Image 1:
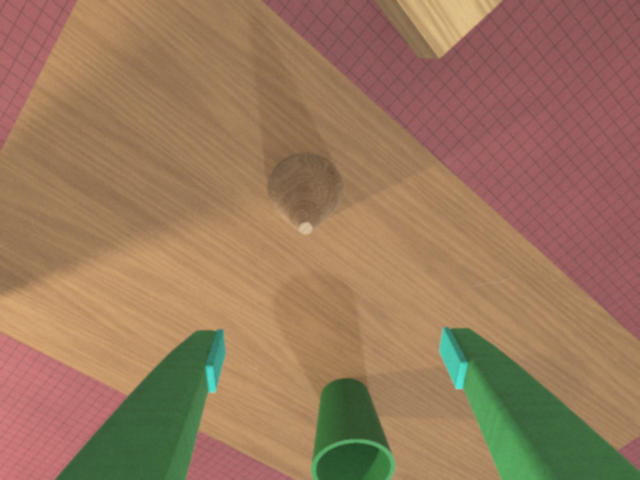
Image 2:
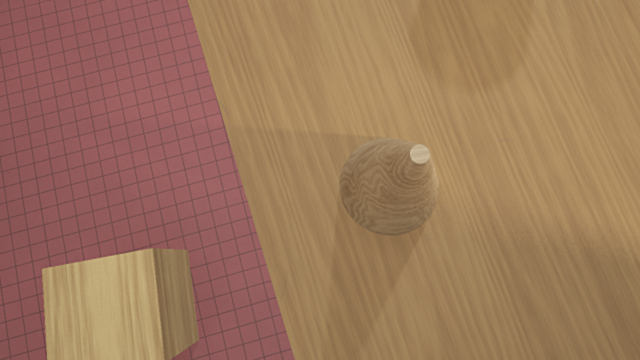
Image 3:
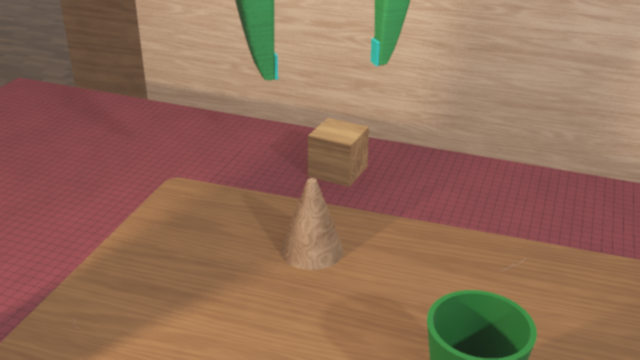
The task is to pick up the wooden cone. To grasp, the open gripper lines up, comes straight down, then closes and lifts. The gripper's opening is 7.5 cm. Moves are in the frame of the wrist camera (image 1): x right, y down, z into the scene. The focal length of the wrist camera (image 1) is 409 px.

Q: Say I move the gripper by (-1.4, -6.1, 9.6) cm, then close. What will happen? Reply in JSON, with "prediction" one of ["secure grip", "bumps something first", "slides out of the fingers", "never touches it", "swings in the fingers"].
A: {"prediction": "slides out of the fingers"}

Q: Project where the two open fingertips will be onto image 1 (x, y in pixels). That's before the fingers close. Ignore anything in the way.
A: (238, 195) and (367, 195)

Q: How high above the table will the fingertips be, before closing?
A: 4.7 cm

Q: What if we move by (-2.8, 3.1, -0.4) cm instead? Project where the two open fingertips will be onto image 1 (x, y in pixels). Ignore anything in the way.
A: (139, 436) and (362, 432)
